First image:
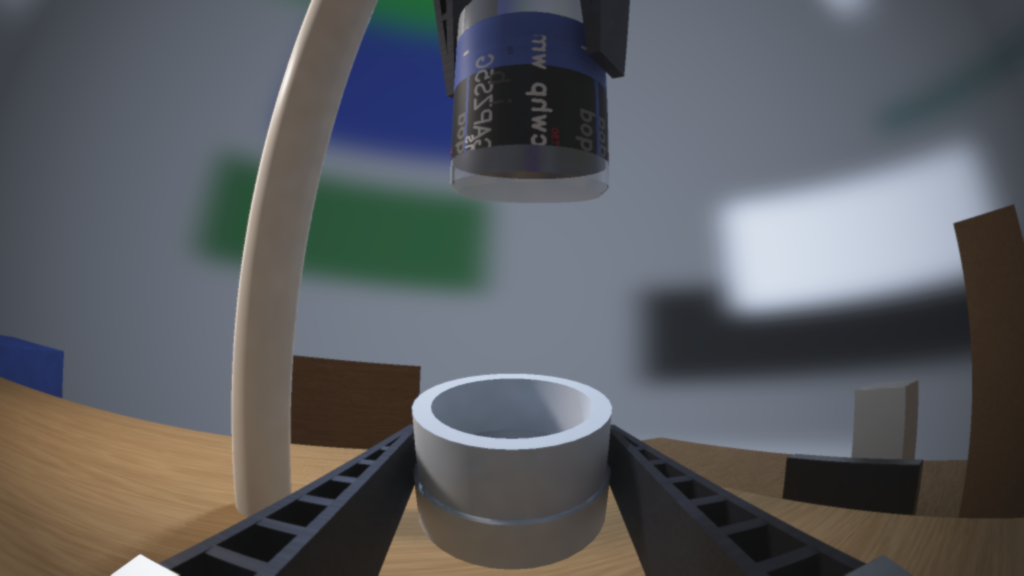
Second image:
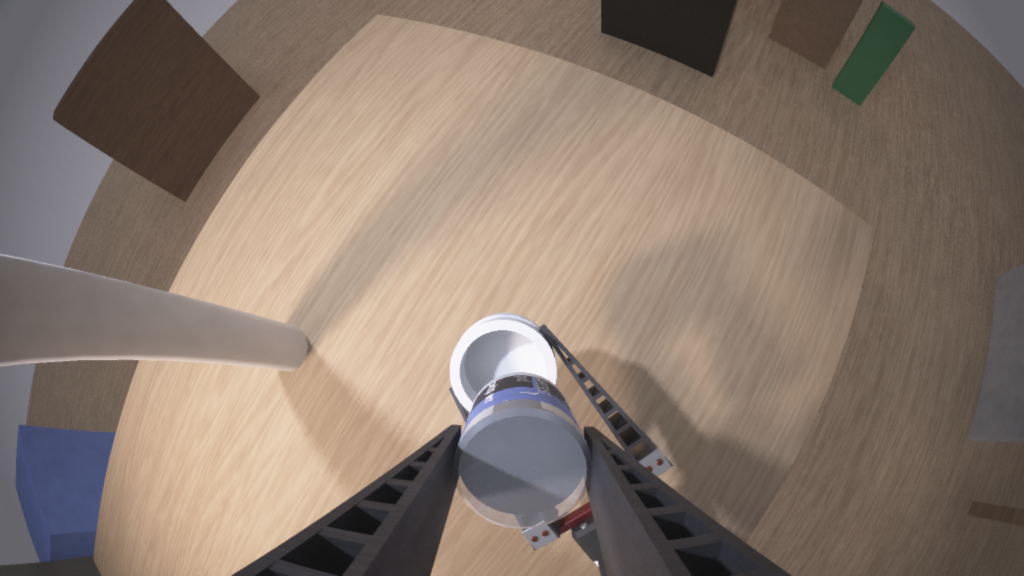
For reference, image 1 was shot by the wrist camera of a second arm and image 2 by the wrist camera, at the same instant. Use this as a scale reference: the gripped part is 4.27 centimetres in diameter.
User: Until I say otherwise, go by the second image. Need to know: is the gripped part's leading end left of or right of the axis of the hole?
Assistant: Right

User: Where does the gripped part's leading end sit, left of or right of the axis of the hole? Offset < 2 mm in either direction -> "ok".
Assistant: Right

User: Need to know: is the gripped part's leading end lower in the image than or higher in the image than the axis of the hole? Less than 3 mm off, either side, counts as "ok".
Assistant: Lower

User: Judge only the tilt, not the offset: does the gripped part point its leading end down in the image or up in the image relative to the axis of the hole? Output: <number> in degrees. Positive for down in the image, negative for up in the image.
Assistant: 0
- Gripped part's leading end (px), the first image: (529, 194)
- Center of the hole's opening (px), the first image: (512, 403)
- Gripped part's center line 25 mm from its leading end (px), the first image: (530, 107)
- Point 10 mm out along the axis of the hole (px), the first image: (512, 373)
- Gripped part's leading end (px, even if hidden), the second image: (520, 418)
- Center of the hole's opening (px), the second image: (502, 373)
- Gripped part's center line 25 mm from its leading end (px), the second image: (521, 440)
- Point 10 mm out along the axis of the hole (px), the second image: (502, 377)
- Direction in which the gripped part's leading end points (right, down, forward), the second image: [0.01, 0.01, 1.00]
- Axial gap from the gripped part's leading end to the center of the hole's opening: 62.8 mm
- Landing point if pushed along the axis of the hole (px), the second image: (520, 384)
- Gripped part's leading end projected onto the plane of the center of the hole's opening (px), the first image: (528, 417)
